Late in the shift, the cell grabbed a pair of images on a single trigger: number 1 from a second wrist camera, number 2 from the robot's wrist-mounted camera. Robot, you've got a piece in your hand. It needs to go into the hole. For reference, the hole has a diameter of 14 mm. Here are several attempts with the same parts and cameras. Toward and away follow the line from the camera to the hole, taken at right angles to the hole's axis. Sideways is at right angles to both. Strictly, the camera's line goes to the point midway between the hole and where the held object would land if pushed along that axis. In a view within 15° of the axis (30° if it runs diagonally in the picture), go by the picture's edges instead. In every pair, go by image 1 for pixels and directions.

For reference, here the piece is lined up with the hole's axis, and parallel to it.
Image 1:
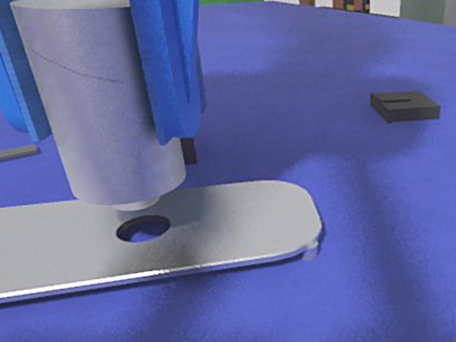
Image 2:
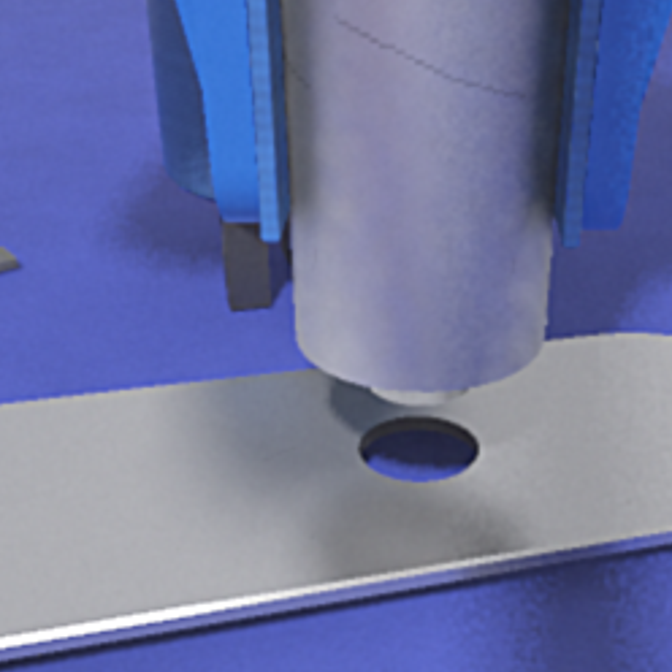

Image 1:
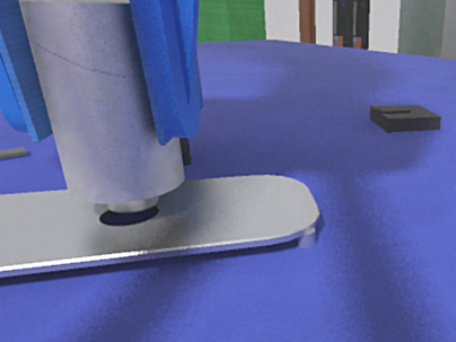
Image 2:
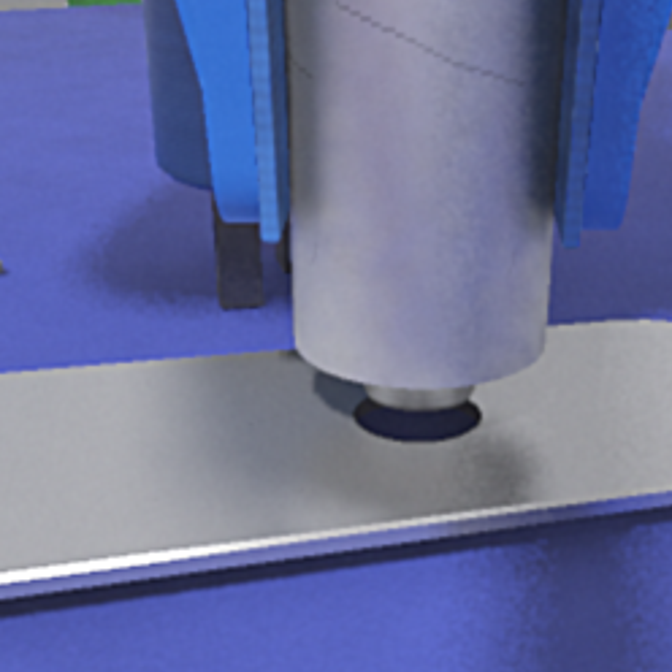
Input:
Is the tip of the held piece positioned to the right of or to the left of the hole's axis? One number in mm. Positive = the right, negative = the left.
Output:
1.4

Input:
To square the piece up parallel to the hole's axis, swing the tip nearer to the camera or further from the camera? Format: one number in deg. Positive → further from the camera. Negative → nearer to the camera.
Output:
0

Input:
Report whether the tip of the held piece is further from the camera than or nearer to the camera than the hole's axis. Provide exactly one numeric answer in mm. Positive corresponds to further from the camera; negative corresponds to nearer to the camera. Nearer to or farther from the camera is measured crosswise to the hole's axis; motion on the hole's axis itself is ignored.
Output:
2.2

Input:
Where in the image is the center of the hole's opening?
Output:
(129, 214)

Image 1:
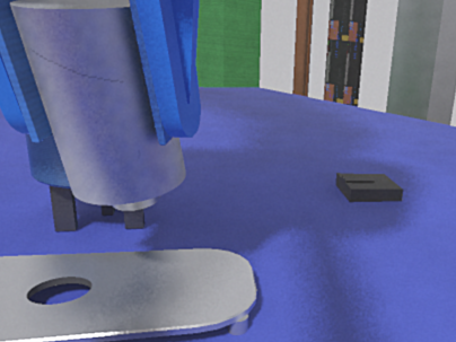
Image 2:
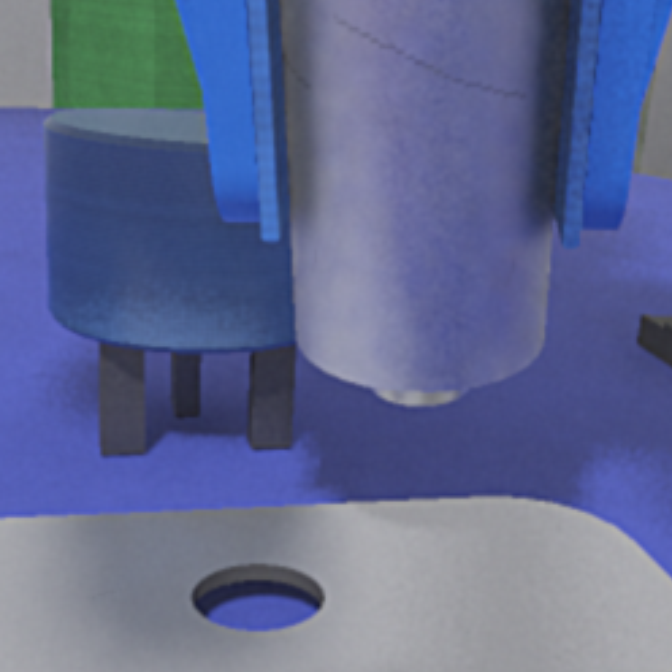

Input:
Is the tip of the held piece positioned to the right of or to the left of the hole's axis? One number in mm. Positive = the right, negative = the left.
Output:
18.9

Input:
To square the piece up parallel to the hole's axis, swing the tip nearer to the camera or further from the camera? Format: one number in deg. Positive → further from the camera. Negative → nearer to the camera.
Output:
-8

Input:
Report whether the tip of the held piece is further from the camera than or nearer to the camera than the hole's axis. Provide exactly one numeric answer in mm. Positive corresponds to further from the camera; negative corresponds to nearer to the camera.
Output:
2.8

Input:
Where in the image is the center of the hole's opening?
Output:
(60, 289)
